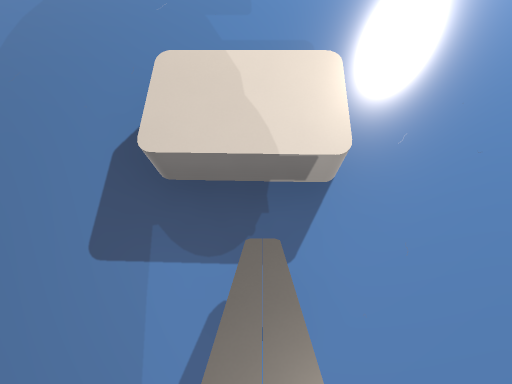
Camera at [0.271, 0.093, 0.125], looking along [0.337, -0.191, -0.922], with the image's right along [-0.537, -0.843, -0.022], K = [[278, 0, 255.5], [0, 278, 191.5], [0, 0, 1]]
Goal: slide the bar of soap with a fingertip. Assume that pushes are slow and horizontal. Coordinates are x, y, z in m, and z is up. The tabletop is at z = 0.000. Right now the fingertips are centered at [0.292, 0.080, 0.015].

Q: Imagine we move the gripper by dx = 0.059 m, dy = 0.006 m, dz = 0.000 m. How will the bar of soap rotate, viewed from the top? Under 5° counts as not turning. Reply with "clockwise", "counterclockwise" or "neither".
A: clockwise

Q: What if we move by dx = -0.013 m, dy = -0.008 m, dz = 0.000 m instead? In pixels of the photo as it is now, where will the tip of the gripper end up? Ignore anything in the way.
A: [298, 259]
